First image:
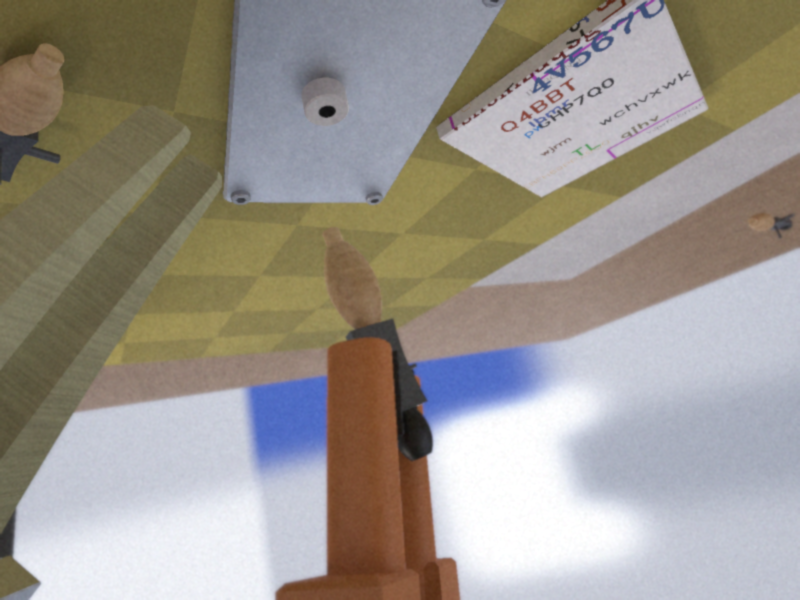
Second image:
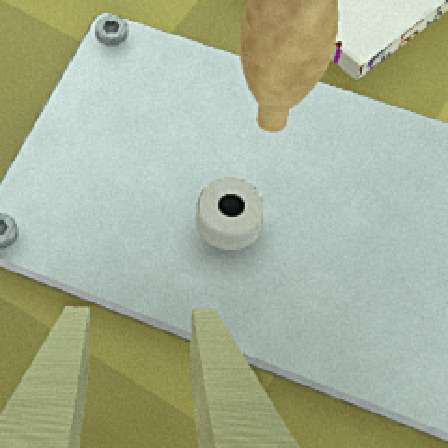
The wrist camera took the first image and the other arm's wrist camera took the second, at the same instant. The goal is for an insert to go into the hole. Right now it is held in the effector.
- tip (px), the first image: (330, 231)
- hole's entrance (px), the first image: (327, 111)
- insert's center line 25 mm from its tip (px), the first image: (366, 319)
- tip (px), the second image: (271, 121)
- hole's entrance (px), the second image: (231, 205)
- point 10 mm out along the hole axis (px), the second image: (236, 175)
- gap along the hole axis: 33.4 mm
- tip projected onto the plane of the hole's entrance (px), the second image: (248, 232)
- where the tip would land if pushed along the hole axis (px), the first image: (309, 122)

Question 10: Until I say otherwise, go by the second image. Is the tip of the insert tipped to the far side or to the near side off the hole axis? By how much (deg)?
10° to the near side

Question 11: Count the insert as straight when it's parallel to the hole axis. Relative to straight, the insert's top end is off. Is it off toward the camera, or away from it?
away

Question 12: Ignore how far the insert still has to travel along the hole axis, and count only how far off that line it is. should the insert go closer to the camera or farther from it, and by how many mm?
farther from the camera, 4.7 mm

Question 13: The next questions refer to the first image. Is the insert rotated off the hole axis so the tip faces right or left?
left
